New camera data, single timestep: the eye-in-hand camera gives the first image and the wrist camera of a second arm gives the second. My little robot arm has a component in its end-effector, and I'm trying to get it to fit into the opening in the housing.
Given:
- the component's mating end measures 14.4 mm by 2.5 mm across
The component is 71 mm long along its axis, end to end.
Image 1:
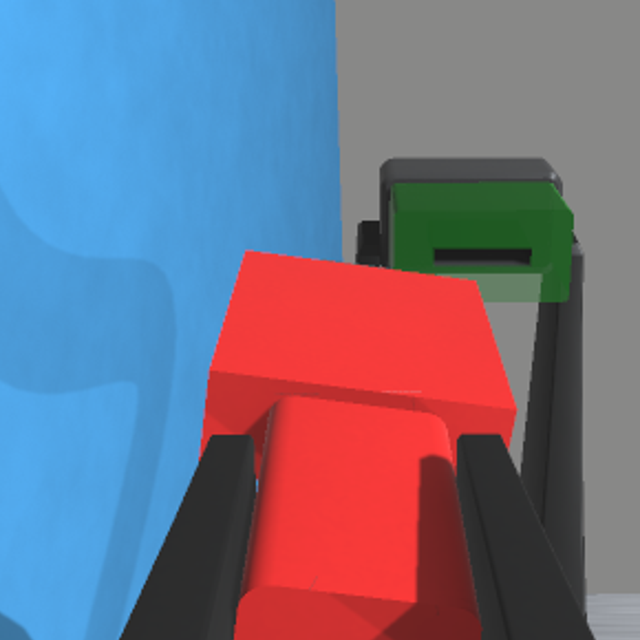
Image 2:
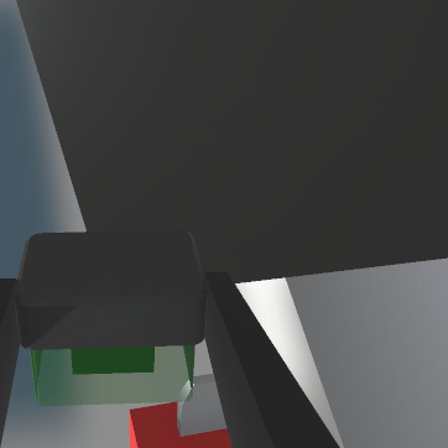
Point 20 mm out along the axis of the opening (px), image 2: (115, 440)
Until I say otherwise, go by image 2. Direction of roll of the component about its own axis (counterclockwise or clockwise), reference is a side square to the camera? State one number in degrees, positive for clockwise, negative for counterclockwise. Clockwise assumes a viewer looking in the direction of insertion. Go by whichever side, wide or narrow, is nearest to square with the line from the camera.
24.4
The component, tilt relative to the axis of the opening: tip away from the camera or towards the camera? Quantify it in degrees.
0.0°
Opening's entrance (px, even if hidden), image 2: (113, 366)
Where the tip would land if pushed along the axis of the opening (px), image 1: (354, 263)
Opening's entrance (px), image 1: (482, 257)
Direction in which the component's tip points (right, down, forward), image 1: [0.00, -0.27, 0.96]
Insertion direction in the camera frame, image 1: [0.00, -0.27, 0.96]
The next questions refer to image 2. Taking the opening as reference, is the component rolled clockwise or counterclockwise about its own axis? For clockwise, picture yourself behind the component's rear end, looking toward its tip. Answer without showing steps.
Clockwise
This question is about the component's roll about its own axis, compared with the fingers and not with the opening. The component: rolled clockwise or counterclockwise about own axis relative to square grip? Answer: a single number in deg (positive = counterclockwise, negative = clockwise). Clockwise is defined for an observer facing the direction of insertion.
-8.5
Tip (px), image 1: (354, 269)
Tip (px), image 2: (218, 376)
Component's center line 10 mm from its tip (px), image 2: (215, 414)
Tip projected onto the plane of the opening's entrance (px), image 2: (219, 368)
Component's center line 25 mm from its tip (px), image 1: (355, 348)
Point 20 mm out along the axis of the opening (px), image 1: (503, 315)
